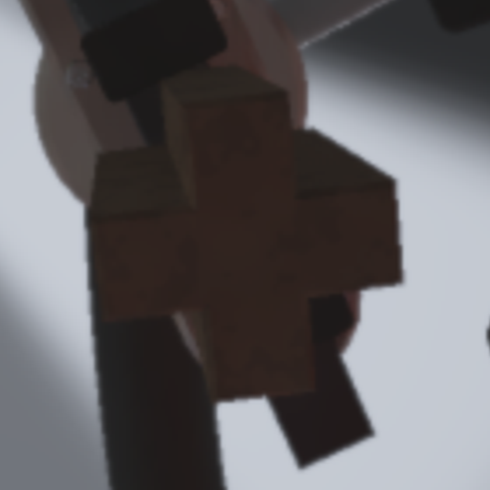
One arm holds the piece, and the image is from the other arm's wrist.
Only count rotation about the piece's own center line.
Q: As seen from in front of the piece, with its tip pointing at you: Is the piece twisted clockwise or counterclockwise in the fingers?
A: clockwise
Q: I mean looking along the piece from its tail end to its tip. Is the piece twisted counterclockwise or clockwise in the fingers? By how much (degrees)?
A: counterclockwise, 19 degrees
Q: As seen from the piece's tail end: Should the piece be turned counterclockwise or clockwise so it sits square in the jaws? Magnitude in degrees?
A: clockwise, 19 degrees
